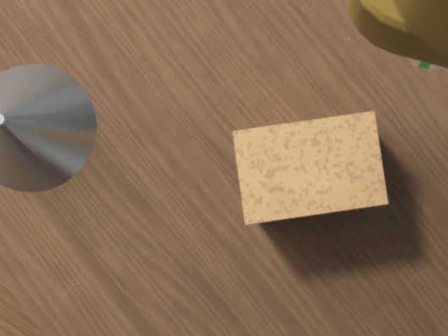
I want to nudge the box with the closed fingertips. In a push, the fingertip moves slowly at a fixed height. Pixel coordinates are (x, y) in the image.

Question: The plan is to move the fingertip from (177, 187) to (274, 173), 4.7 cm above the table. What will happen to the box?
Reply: It slides along with almost no turn.
